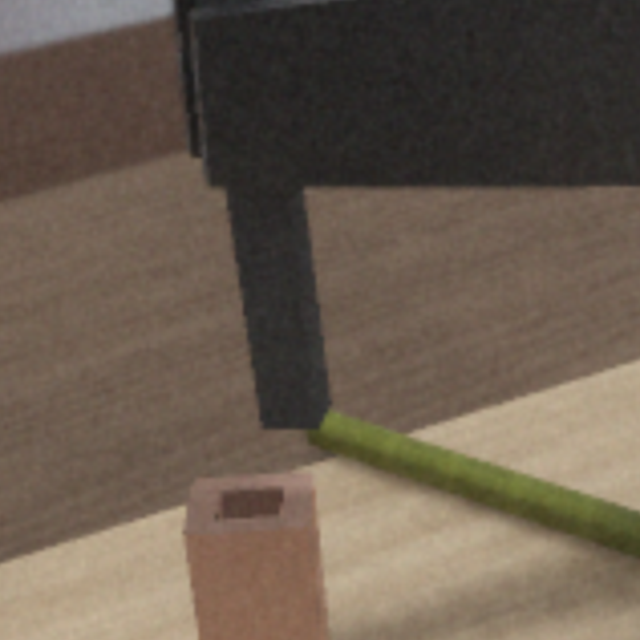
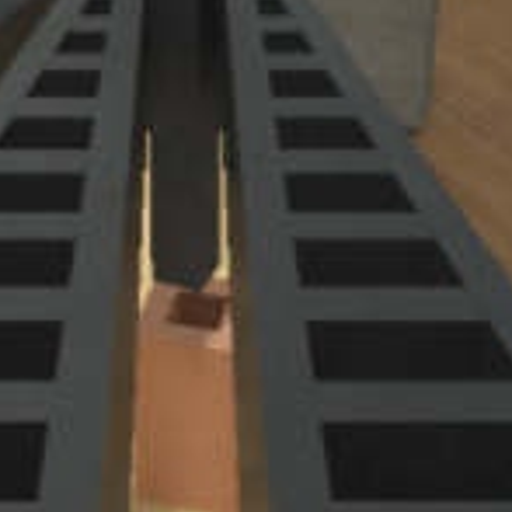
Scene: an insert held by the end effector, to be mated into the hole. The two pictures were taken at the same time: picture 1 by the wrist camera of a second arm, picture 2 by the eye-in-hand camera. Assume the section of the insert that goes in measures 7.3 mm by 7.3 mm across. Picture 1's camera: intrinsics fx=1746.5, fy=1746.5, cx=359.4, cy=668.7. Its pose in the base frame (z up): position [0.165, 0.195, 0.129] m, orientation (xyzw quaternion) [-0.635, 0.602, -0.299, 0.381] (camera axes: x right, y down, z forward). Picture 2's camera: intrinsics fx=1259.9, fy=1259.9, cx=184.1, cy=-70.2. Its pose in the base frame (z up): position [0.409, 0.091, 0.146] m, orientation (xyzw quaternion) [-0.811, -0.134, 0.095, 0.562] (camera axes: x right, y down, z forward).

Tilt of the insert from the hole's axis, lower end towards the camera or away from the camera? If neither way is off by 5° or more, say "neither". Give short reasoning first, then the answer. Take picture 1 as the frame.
Lower end at (297, 416)
20 mm back along its center line: (275, 260)
If it were straight, that would be at (280, 259)
The difference has a component of 0.5 px towards the camera
At about 2.82 px/mm, that's 0.5 / 2.82 = 0.2 mm
Its top leans asin(0.2 / 20) = 1° that way, so its lower end points away from the camera
Answer: neither

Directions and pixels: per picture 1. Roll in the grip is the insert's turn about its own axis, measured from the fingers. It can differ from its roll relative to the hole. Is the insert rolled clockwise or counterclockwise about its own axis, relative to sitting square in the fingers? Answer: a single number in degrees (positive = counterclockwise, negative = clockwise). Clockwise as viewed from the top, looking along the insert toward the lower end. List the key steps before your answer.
Across its lower end, its midline runs from (268, 416) to (325, 415)
Square in the fingers, that would run from (268, 422) to (325, 410)
So it's rolled about 24° clockwise
Answer: -24
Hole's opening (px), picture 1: (249, 502)
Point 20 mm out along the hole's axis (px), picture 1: (231, 354)
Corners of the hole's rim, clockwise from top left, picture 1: (220, 490), (282, 486), (279, 514), (216, 519)
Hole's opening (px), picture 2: (197, 308)
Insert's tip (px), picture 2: (186, 272)
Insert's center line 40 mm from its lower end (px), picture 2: (184, 2)
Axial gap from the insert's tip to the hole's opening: 11.4 mm
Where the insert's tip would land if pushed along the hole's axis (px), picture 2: (186, 340)
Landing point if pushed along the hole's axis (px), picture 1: (305, 498)

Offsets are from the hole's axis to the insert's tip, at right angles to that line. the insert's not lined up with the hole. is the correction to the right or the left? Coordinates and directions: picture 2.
to the right

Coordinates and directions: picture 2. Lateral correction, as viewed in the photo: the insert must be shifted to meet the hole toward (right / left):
Right

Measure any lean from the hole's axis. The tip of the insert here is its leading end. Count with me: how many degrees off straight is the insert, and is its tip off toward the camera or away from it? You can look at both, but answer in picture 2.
2 degrees, toward the camera.
